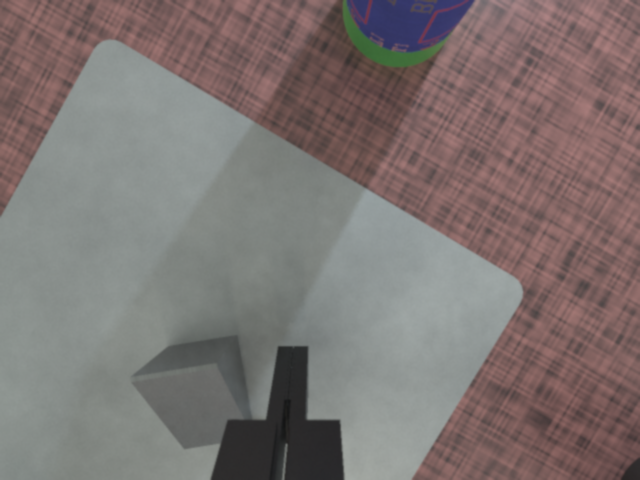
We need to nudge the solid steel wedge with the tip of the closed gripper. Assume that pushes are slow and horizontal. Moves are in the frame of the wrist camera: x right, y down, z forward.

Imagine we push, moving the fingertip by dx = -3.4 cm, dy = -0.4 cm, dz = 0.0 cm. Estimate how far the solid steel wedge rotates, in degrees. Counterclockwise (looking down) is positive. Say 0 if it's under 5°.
14

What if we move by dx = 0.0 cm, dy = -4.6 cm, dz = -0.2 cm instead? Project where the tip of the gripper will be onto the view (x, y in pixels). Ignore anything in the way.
(293, 261)
